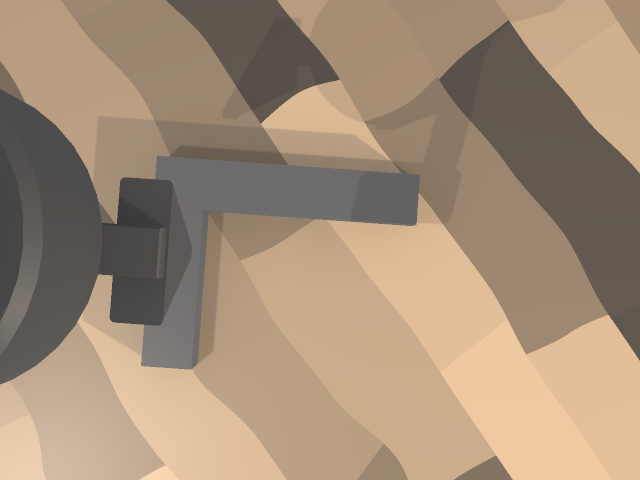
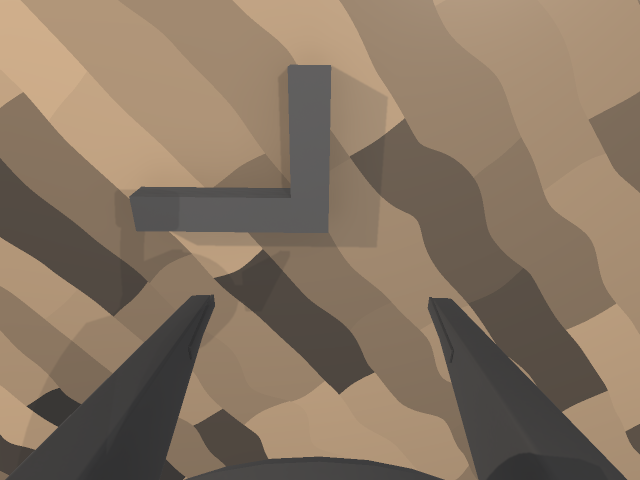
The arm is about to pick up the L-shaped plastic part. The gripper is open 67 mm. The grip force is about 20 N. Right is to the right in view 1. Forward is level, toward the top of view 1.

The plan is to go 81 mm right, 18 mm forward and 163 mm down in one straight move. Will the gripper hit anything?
Yes.
